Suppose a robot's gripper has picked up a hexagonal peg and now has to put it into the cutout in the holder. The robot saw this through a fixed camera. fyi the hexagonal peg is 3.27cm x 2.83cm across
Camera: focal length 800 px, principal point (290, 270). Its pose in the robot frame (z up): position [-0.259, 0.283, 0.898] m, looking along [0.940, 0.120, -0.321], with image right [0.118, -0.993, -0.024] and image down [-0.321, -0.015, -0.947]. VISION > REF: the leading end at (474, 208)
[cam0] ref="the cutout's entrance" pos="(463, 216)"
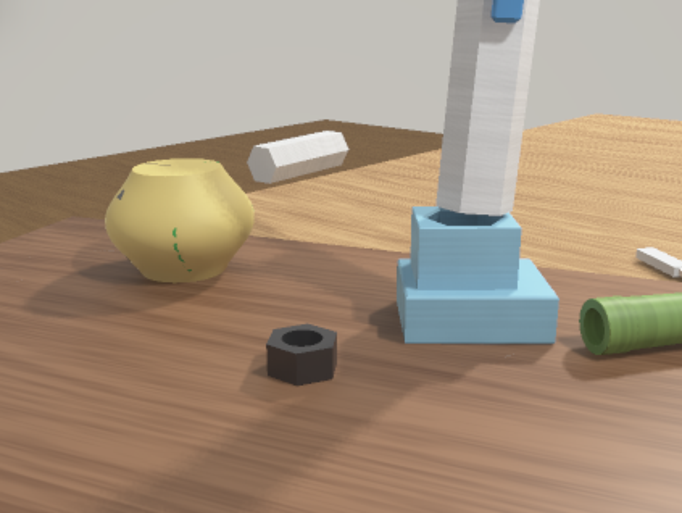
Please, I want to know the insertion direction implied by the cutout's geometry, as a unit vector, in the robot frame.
[0.00, 0.00, -1.00]
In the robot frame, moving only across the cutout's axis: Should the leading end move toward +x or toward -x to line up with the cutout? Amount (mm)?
Unclear from this view: somewhere between 9.0 mm -x and 3.0 mm +x. A closer look or another angle would help.
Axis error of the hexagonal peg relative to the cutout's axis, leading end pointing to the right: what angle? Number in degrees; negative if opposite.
-3.7
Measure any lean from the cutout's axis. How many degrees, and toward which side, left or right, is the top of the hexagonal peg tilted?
3.7 degrees, right
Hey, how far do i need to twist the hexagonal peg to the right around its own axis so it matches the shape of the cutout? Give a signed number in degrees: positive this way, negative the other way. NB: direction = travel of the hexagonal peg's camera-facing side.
0.0
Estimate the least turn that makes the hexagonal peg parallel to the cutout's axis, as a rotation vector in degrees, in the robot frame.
[-4, -5, 0]
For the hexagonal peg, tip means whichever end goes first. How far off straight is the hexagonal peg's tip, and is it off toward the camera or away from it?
5.4°, toward the camera
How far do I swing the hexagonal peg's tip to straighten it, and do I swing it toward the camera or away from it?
5.4°, away from the camera
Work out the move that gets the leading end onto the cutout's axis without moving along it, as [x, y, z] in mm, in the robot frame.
[-0.2, 4.2, 0.0]
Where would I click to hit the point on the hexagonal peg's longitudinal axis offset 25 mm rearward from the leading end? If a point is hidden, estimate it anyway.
(480, 149)
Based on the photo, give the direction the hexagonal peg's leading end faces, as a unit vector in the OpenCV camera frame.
[-0.06, 0.97, 0.25]
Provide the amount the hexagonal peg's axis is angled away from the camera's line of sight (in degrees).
81.2
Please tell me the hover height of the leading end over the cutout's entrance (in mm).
3.4
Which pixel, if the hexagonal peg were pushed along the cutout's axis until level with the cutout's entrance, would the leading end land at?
(473, 216)
